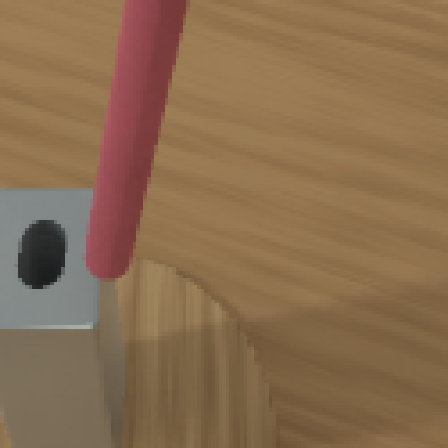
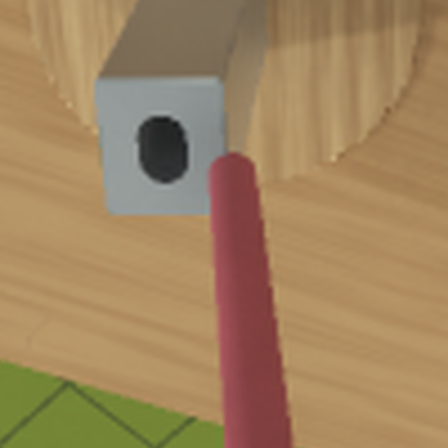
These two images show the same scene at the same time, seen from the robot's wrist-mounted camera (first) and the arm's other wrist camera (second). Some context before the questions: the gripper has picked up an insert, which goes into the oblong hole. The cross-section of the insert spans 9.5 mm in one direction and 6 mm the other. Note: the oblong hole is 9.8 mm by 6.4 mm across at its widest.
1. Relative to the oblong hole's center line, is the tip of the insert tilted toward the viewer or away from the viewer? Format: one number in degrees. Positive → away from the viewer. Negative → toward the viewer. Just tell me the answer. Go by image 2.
3
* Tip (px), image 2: [233, 185]
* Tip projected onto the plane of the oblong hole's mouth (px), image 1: [111, 268]
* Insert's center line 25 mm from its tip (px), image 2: [243, 292]
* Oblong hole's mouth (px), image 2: [163, 149]
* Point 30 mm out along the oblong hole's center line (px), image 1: [16, 125]
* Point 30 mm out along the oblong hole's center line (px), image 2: [118, 275]
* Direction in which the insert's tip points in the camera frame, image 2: [-0.16, -0.41, 0.90]
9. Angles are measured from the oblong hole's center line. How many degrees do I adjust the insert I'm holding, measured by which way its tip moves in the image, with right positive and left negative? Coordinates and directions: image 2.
8°
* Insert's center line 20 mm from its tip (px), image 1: [125, 160]
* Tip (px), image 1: [108, 246]
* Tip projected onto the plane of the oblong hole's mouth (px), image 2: [238, 164]
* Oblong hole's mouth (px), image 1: [42, 253]
